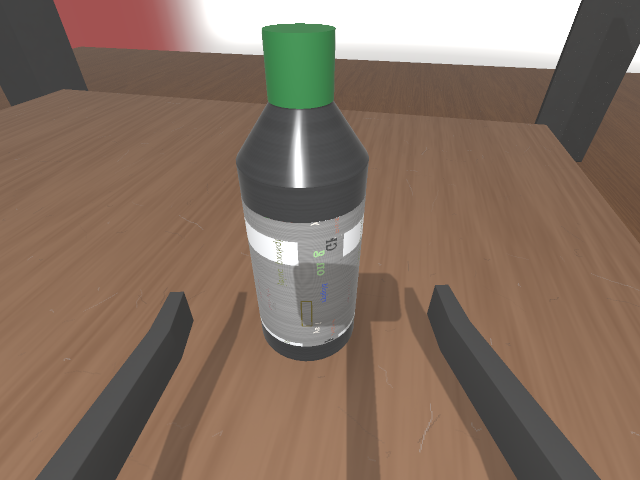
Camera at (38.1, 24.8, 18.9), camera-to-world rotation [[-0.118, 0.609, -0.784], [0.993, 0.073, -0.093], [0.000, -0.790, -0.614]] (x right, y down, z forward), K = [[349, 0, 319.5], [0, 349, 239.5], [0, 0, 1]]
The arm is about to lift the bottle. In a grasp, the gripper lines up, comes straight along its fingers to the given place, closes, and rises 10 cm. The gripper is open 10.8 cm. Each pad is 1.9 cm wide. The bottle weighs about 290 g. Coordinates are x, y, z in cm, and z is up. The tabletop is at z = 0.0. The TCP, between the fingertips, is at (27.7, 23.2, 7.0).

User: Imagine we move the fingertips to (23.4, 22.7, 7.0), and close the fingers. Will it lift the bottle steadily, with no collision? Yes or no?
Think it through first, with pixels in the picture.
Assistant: Open fingertips: (214, 246) and (412, 241)
Their height above the table: 7.0 cm
Way in: clear.
The fingers overlap it by 2.6 cm from their tips.
Width at the pads: 6.0 cm
Once gripped, the pads press on it about 10° from head-on.
Weight: about 290 g
Center of mass: (305, 238)
The pads can hold that.
Answer: Yes

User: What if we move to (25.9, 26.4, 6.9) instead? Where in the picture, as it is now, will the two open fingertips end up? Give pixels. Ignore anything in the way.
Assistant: (270, 286) and (493, 280)

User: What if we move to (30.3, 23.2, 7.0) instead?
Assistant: (160, 358) and (439, 349)

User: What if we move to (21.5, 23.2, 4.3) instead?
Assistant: (239, 261) and (409, 257)

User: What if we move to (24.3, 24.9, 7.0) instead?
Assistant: (248, 260) and (456, 255)

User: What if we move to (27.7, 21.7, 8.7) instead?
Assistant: (145, 277) and (402, 270)

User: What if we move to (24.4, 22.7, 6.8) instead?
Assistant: (208, 261) and (413, 256)
